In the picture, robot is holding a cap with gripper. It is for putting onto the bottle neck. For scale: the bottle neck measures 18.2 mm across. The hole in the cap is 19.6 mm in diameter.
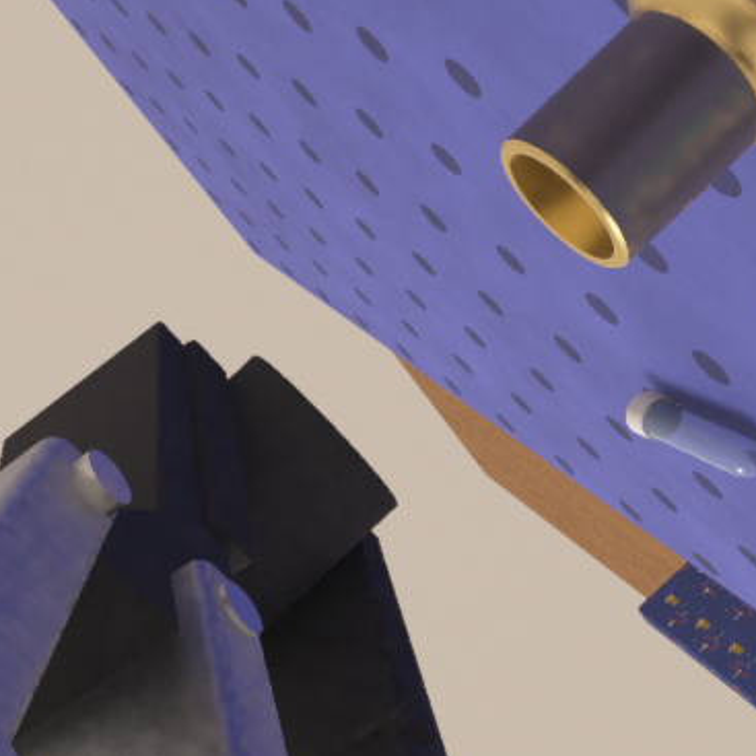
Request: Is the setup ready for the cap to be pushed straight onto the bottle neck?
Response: Yes. It's lined up and straight, so guide it straight on.
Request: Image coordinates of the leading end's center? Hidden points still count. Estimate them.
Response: [326, 429]
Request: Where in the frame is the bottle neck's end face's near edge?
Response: [581, 187]
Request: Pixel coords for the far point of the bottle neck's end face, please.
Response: [542, 224]
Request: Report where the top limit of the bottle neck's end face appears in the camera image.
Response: [500, 145]
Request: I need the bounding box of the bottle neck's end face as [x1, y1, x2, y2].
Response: [498, 142, 625, 270]
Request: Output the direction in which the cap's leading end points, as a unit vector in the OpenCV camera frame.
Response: [0.72, -0.69, -0.06]
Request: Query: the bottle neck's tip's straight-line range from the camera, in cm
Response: 15.5 cm
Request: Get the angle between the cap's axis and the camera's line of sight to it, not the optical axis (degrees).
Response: 86
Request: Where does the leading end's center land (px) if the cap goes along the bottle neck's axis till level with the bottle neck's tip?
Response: [561, 205]
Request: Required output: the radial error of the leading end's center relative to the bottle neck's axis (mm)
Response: 0.5
